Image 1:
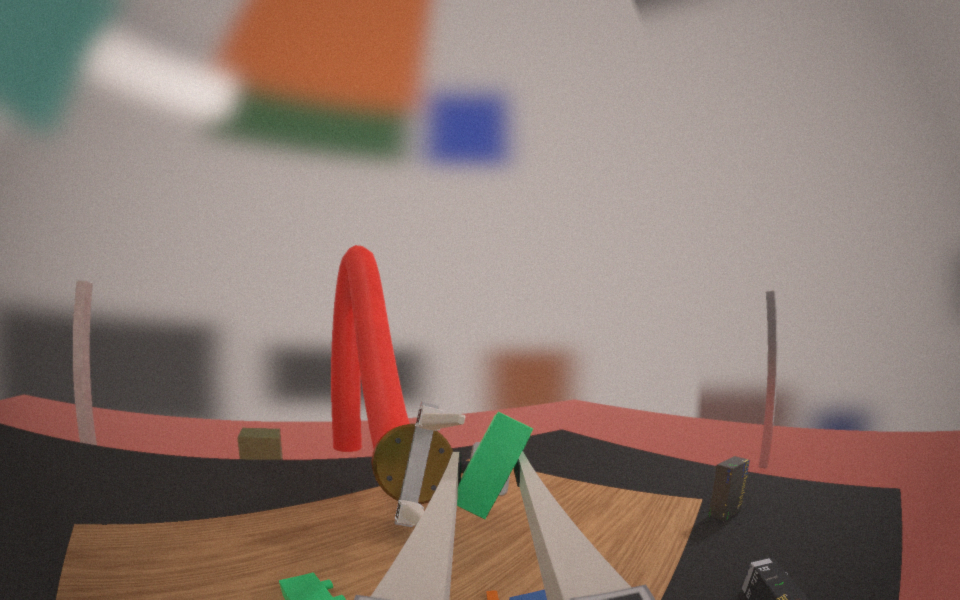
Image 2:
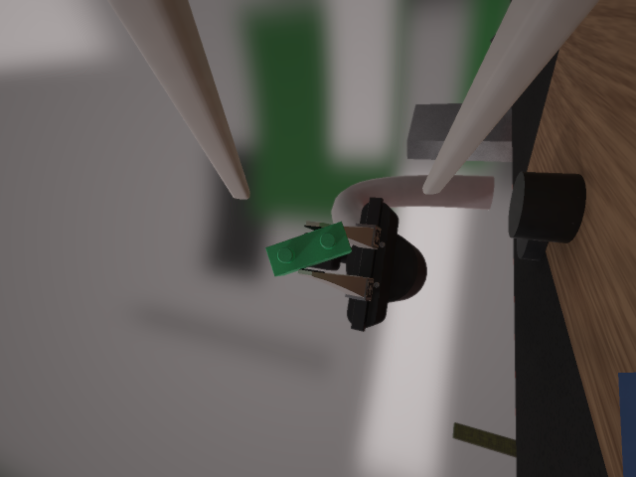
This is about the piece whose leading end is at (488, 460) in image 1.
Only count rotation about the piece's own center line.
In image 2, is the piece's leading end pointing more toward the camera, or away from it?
Toward
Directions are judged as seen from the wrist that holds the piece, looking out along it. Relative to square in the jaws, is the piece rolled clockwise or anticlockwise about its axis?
Clockwise
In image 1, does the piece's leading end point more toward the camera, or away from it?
Away
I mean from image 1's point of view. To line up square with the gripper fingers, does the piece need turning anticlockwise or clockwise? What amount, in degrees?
Anticlockwise, 28°
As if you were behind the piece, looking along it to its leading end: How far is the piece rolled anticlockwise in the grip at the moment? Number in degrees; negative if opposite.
-28
